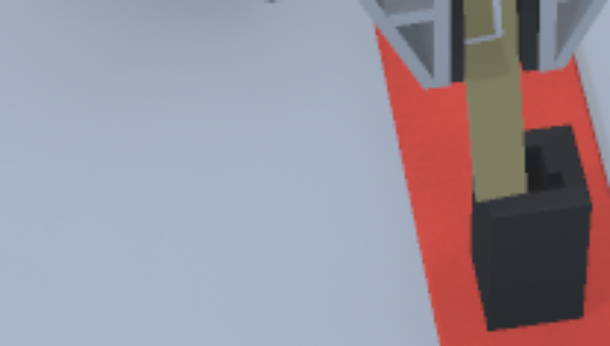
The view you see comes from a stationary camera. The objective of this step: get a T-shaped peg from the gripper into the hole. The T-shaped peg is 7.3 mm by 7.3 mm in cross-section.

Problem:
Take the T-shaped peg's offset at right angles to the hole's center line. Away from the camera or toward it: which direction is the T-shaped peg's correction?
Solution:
Away from the camera.
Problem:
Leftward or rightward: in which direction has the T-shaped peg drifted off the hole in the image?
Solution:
Leftward
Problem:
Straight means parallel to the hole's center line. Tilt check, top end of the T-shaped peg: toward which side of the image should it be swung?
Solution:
Right
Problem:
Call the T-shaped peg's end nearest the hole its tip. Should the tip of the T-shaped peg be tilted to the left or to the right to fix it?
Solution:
The tip should be tilted to the left.
